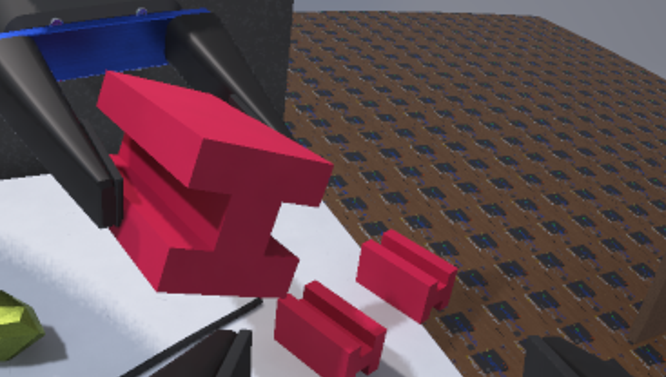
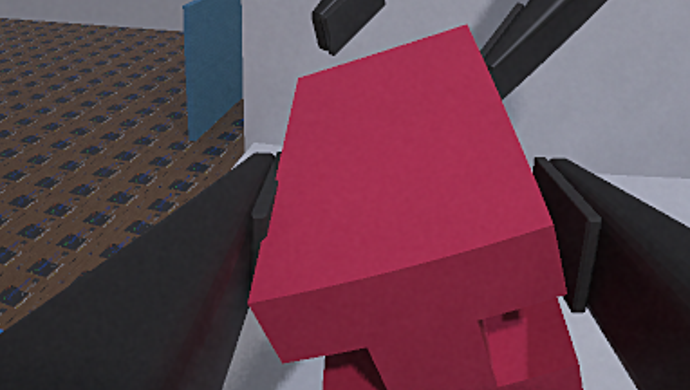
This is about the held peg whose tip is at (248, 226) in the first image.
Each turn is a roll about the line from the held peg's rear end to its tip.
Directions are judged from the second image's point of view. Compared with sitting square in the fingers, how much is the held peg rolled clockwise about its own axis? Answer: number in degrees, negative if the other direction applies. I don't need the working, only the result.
-20
